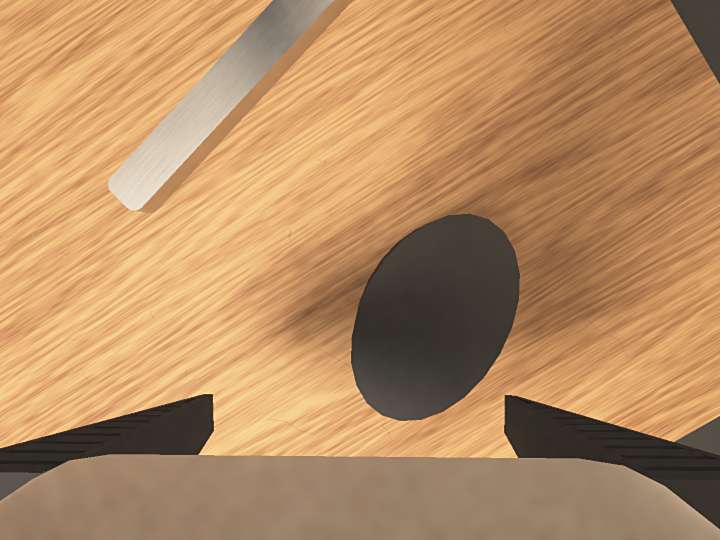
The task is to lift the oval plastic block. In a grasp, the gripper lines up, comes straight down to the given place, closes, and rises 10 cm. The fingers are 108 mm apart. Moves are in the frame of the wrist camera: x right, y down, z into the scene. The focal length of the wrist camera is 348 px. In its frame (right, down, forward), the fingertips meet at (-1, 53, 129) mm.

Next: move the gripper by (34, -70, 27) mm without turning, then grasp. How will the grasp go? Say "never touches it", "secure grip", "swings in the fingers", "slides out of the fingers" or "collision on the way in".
slides out of the fingers

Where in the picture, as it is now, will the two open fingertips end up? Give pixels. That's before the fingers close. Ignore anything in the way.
(312, 233) and (554, 231)

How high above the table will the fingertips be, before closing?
16 mm
